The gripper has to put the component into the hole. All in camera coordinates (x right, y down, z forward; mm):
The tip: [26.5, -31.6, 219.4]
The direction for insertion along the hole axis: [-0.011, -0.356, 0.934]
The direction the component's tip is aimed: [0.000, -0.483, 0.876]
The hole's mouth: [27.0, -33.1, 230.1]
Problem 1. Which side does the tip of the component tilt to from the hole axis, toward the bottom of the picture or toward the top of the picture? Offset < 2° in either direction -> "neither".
Up
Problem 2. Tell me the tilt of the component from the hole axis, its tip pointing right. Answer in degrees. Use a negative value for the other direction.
1
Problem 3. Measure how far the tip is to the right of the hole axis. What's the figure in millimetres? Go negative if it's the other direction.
-1
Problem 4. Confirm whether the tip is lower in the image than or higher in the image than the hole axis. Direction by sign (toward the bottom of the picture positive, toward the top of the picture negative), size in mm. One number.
-2
